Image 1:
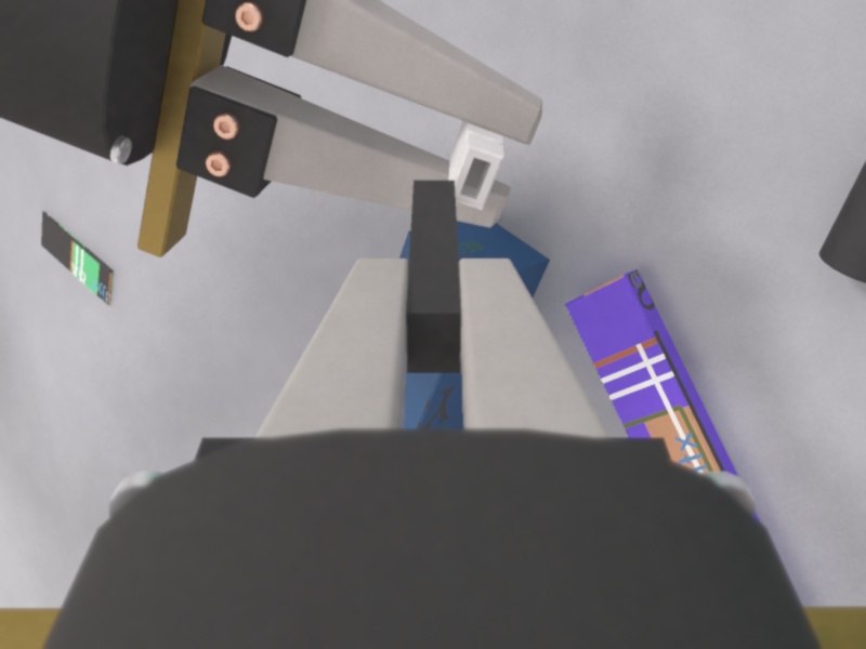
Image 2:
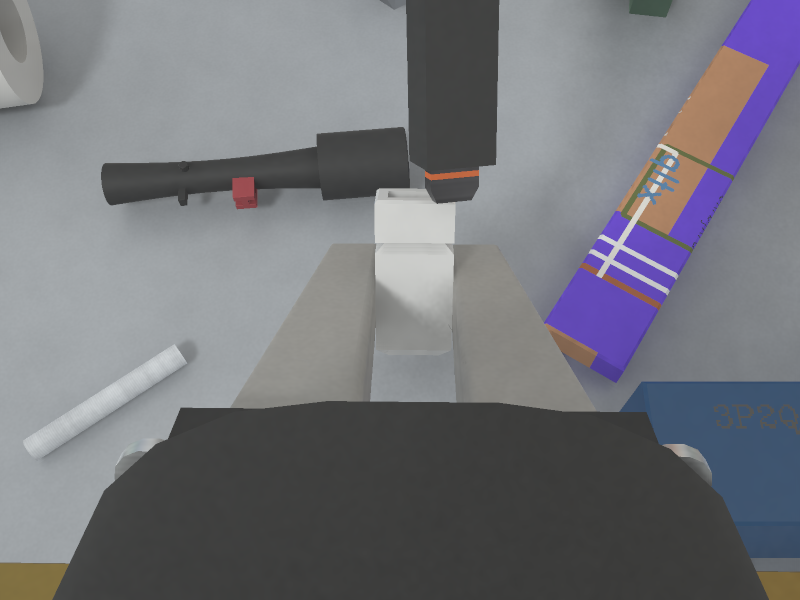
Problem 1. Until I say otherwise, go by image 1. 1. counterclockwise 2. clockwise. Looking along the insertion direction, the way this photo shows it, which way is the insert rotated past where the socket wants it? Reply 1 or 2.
1
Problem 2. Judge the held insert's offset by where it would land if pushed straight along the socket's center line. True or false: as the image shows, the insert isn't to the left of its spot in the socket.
False
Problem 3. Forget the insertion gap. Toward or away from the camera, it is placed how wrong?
Too far away from the camera
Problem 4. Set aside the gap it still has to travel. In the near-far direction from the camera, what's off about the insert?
It's too far from the camera.
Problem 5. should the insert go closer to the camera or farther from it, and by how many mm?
closer to the camera, 2.8 mm
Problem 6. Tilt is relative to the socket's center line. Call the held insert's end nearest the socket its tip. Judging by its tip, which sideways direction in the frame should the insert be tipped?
Right
